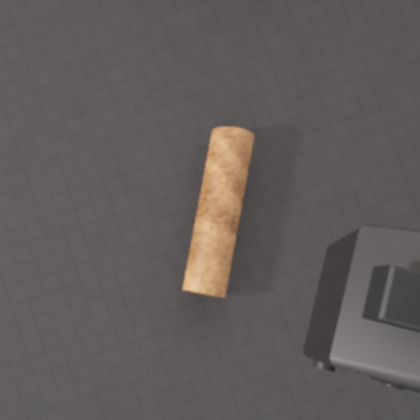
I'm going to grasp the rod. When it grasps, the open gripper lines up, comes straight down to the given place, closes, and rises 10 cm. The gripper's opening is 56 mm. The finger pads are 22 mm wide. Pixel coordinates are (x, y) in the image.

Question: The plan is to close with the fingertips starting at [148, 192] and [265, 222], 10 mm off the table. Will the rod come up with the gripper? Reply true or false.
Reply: true
